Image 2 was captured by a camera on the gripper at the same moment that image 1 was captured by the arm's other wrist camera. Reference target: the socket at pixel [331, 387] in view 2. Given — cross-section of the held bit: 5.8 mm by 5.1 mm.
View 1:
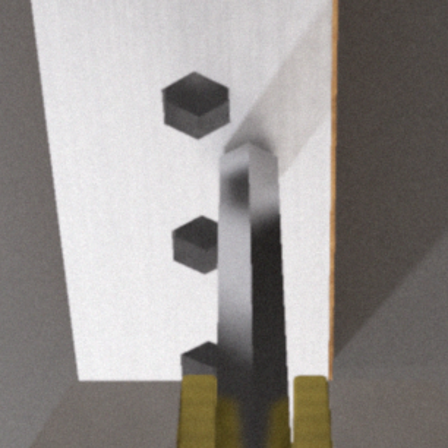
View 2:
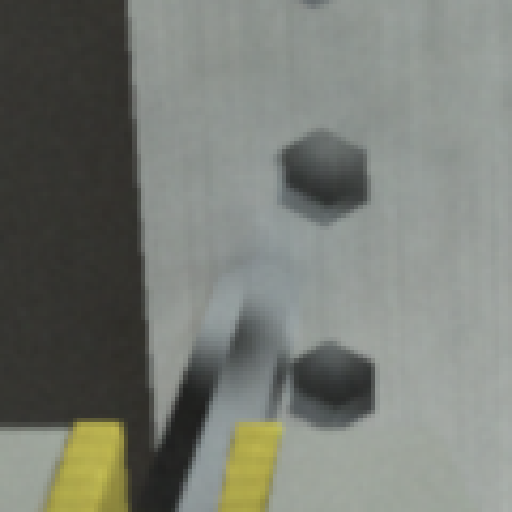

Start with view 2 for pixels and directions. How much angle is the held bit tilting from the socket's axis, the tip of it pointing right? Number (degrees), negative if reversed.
1
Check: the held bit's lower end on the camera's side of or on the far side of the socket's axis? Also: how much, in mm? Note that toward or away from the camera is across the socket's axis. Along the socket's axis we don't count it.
camera's side, 5.0 mm
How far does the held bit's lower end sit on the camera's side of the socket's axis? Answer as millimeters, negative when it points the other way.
5.0
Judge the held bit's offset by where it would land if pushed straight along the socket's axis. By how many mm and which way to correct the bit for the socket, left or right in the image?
5.6 mm right
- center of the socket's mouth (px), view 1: [196, 106]
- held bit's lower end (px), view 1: [248, 169]
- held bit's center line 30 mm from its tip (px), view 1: [252, 388]
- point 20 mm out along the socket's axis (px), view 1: [188, 237]
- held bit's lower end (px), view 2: [259, 298]
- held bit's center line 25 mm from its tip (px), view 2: [207, 474]
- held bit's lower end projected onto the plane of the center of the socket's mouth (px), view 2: [259, 297]
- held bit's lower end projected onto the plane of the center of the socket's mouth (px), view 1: [248, 168]
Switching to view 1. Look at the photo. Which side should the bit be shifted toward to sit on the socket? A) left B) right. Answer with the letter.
A
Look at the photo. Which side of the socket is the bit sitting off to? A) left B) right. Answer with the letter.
B
